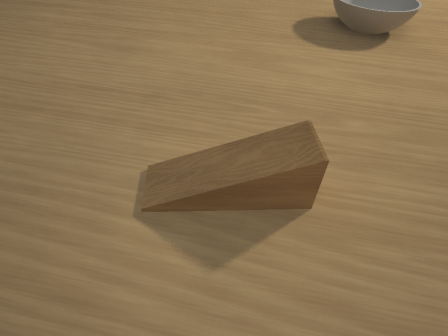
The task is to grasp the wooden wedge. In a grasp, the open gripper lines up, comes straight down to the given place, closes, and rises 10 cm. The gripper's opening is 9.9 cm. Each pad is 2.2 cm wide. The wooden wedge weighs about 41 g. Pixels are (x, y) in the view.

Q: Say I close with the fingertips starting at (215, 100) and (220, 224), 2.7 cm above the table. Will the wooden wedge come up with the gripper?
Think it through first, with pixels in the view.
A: Way in: clear.
Between the pads: nothing. They close 0.4 cm short of it.
Answer: No
